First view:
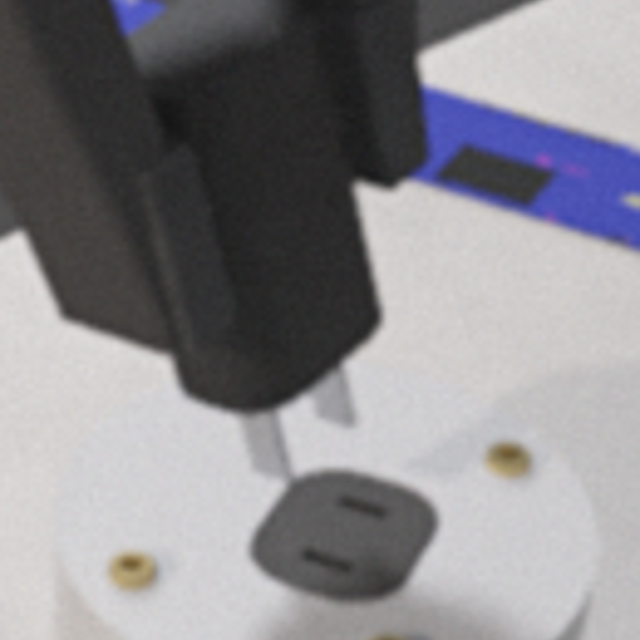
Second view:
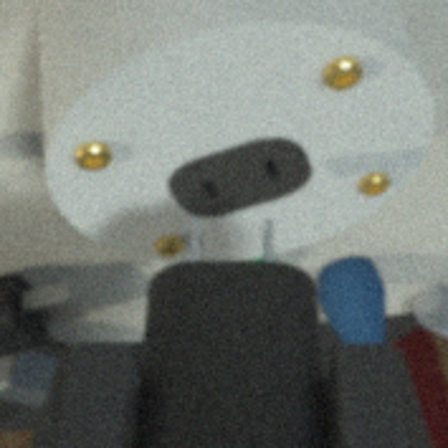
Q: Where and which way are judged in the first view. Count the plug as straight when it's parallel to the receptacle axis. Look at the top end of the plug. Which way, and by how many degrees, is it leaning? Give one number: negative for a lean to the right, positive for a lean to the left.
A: +15°
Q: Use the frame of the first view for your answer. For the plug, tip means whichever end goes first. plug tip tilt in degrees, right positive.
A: 15
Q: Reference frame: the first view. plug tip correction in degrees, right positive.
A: -15
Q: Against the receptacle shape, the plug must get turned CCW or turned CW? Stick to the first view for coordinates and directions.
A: CCW
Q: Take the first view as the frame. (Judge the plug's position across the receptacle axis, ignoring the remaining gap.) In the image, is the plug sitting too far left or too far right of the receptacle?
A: Left
